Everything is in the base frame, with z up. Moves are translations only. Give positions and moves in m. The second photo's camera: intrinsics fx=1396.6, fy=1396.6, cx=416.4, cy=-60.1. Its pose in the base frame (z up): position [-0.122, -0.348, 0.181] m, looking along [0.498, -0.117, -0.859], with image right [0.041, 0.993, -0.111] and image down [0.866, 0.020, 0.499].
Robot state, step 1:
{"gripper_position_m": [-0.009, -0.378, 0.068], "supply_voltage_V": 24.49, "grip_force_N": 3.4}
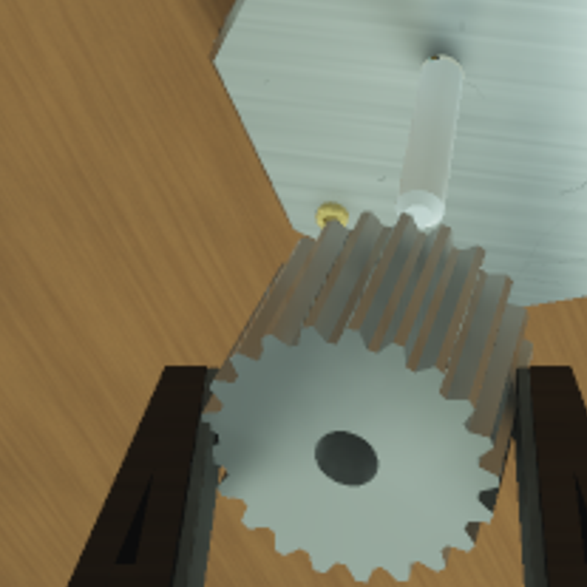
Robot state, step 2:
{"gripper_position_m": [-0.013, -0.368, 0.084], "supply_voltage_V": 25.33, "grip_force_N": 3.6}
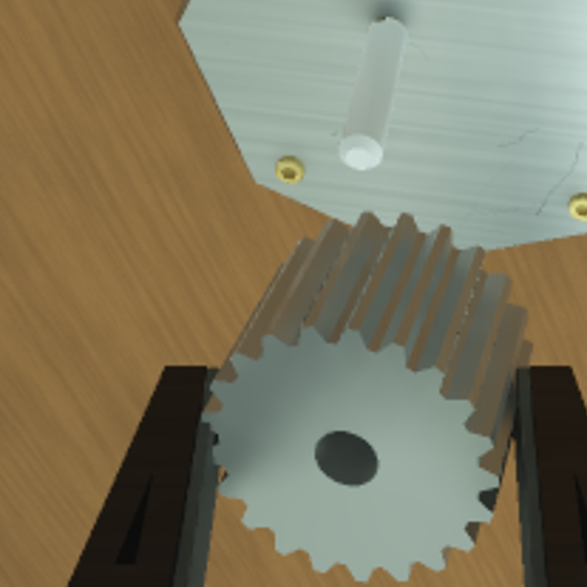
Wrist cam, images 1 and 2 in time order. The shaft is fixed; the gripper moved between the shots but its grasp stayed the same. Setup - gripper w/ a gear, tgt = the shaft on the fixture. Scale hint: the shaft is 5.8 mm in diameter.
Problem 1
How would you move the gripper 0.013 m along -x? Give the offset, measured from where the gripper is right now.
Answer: [-0.013, 0.000, 0.000]
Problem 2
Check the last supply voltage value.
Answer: 25.33 V
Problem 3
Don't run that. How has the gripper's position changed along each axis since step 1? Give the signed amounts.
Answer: [-0.004, 0.010, 0.016]
